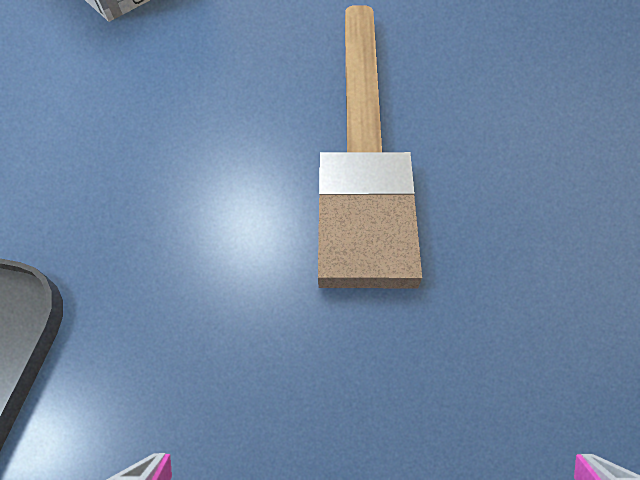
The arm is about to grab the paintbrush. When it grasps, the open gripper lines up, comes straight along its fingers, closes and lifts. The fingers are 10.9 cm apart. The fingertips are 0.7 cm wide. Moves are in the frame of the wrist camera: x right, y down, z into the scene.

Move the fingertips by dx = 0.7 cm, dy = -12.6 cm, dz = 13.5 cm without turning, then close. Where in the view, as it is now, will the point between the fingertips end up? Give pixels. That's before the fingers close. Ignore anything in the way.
(357, 122)

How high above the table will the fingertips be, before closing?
0.8 cm

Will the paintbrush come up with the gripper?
Yes

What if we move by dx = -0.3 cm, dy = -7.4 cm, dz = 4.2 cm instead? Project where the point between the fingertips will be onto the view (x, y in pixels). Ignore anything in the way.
(350, 204)

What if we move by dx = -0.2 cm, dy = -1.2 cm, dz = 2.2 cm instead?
(357, 392)

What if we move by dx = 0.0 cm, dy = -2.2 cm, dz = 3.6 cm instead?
(359, 351)

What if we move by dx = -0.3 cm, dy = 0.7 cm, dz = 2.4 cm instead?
(354, 452)

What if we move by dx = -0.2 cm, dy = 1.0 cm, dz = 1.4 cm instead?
(359, 477)
